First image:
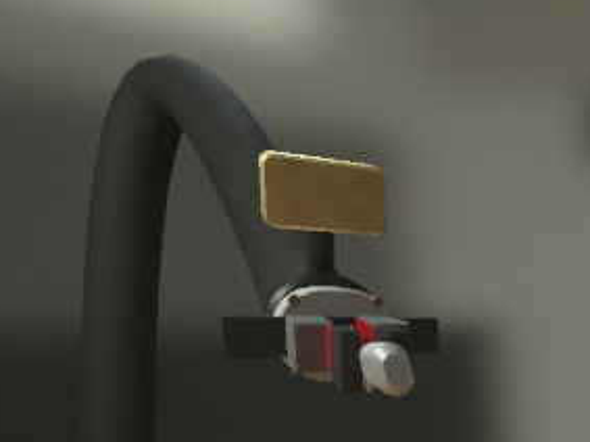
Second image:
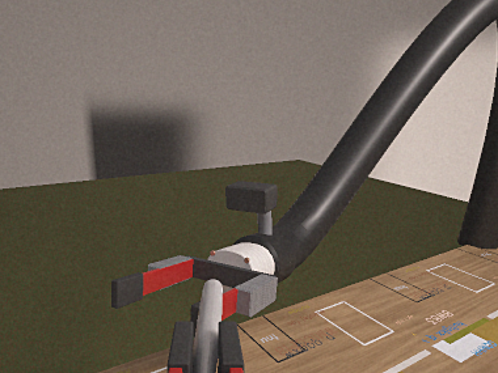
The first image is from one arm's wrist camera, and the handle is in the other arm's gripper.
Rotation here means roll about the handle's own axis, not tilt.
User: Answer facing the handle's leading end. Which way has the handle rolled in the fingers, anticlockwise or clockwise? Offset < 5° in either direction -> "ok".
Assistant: anticlockwise

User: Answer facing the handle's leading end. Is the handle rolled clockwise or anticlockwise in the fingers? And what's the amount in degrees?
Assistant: anticlockwise, 13°

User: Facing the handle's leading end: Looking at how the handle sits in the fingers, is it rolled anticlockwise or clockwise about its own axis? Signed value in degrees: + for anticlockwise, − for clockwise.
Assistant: 13
